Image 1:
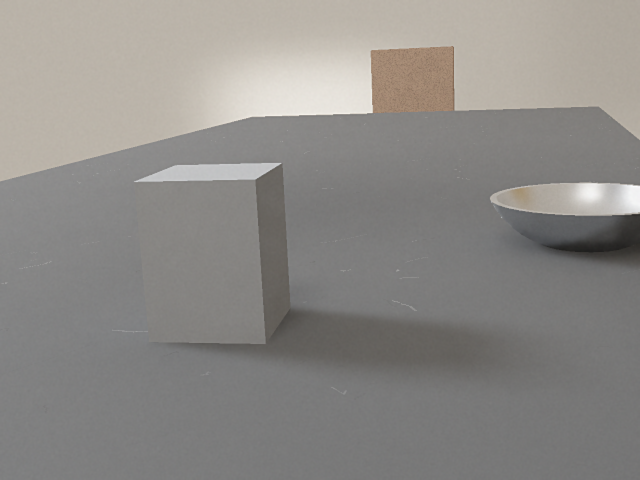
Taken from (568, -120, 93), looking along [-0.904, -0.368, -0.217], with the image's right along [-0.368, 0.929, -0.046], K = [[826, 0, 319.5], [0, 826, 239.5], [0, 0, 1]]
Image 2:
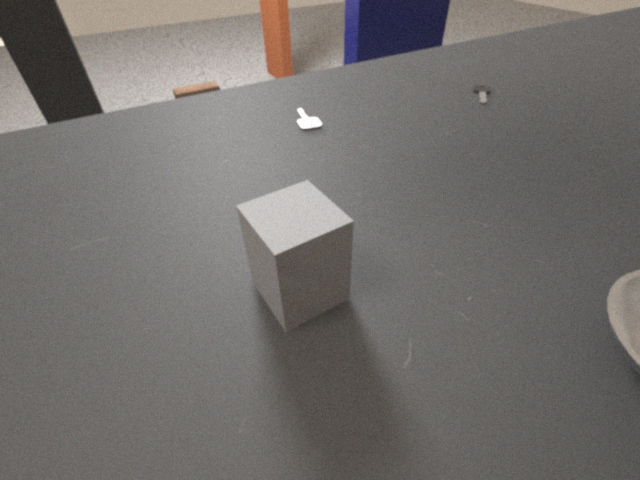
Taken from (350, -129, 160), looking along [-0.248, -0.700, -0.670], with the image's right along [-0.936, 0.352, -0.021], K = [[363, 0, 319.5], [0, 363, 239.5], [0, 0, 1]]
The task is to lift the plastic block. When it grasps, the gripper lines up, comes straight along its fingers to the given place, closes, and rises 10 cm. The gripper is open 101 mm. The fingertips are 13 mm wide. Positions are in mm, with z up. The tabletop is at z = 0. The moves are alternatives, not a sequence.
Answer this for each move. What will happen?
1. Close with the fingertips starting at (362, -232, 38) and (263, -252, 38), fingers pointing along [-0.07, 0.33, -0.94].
It's held firmly, and lifts cleanly.
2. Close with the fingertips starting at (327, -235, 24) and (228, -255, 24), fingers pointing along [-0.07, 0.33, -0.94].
A finger hits the plastic block on the way in.
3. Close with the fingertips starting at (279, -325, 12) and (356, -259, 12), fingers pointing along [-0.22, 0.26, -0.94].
It slips out as the fingers close.
